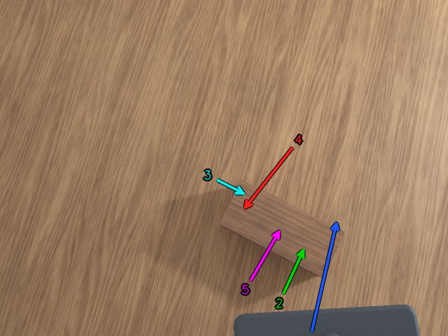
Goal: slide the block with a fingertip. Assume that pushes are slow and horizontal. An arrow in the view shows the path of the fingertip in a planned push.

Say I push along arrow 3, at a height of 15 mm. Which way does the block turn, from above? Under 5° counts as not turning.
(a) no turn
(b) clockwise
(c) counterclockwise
a
